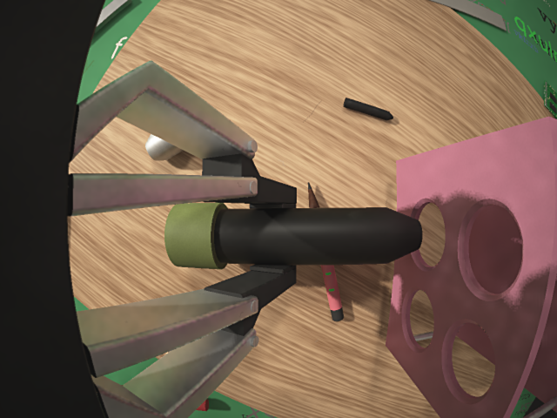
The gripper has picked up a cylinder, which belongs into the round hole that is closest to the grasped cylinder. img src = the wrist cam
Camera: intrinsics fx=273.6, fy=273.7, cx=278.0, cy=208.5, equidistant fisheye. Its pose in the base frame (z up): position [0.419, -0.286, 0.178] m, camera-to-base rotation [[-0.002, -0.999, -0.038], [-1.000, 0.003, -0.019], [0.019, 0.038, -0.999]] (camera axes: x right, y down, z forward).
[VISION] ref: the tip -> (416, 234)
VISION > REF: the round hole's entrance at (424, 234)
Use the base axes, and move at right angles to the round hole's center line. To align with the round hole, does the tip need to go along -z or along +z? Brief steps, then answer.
Move toward the bottom of the picture ≈ 0.3 mm, along [-0.99, 0.00, 0.14]
Move to the far side ≈ -4.5 mm, along [-0.14, 0.00, -0.99]
z: 0.3 × 0.14 + -4.5 × -0.99 = 4.5 mm
=> +z
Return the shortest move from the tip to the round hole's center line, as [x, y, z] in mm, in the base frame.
[0.3, 0.0, 4.5]
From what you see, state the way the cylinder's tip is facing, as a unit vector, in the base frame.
[0.01, -0.99, 0.13]
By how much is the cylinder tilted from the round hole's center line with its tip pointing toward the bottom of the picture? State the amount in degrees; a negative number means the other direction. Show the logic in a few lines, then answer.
Tip at (416, 234)
50 mm back along its center line: (324, 236)
If it were straight, that would be at (325, 237)
The difference has a component of 0.9 px toward the top of the picture
At about 2.01 px/mm, that's 0.9 / 2.01 = 0.4 mm
Its rear end leans asin(0.4 / 50) = 0° that way
=> 0
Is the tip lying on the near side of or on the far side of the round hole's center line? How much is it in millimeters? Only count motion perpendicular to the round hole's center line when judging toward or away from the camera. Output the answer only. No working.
4.5 mm to the far side
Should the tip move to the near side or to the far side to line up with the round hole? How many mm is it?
4.5 mm to the near side
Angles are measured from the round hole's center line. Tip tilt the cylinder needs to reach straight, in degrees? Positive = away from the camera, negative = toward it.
+8°
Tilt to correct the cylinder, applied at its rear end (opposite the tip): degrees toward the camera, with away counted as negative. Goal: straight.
8°
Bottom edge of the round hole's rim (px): (424, 267)
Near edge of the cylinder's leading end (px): (422, 234)
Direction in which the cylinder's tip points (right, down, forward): [0.99, -0.01, -0.12]
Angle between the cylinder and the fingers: 71°
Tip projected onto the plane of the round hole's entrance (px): (420, 234)
